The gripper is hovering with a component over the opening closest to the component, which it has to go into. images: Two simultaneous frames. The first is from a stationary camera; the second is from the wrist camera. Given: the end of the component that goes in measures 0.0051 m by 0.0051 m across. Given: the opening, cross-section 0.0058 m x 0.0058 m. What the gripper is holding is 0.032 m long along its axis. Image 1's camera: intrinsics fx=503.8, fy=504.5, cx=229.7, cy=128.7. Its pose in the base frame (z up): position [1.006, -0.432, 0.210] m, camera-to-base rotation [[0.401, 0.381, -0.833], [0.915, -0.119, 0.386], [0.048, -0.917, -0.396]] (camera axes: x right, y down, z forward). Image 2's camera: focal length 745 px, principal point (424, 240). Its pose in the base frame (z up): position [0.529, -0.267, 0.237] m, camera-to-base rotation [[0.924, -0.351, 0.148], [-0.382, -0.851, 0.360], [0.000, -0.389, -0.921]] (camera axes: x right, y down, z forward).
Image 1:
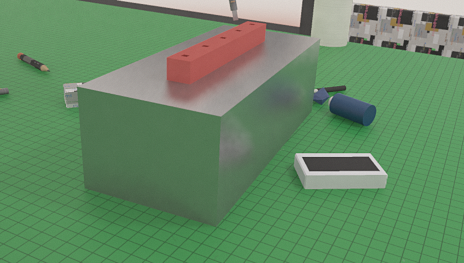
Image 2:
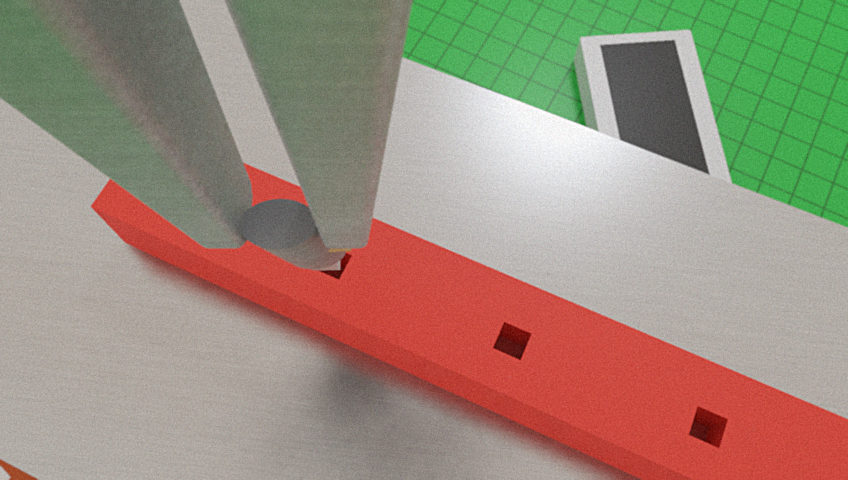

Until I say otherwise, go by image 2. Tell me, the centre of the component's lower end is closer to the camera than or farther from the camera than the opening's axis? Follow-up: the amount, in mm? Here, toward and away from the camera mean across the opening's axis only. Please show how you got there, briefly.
Image 2: tip at (327, 256), opening at (332, 261)
Image 1: tip at (235, 20), opening at (238, 30)
Let g be the gap along the axis, d the offset away from image 2's camera, and s the offset to the right in image 2
s ≈ -0.7 mm
In image 2 it looks 1.2 mm out along the axis: 0.38 g + 0.93 d + 0.01 s = 1.2
In image 1 it looks 10.6 mm out along the axis: 0.98 g + 0.08 d - 0.2 s = 10.6
Solving: g = 10.9 mm, d = -3.2 mm
=> Closer, 3.2 mm

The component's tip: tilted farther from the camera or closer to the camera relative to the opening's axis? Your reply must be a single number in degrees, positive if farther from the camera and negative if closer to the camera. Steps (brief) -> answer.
Tip at (327, 256)
30 mm back along its center line: (281, 226)
If it were straight, that would be at (303, 182)
The difference has a component of 32.7 px closer to the camera
At about 6.03 px/mm, that's 32.7 / 6.03 = 5.4 mm
Its upper end leans asin(5.4 / 30) = 10° that way, so its tip points farther from the camera
=> 10

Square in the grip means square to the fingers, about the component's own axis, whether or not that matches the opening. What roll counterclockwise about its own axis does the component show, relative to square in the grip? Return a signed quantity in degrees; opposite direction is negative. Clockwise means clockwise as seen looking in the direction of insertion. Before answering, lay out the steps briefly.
Across its tip, its midline runs from (327, 270) to (327, 243)
Square in the fingers, that would run from (326, 270) to (327, 243)
So it's rolled about 1° counterclockwise
=> 1

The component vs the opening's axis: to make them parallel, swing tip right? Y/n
No

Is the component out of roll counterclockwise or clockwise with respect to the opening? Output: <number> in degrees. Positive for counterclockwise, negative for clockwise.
25

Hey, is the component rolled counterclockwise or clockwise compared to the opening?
Counterclockwise
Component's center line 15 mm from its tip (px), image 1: (233, 5)
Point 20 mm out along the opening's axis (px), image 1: (239, 11)
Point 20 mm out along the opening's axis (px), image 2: (320, 220)
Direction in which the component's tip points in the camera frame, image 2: [0.09, 0.17, 0.98]
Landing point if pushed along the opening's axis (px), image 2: (333, 277)
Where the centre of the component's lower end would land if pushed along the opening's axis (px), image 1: (235, 30)

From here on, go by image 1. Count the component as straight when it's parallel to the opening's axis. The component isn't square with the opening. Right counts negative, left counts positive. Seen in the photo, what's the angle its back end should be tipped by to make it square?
-13°
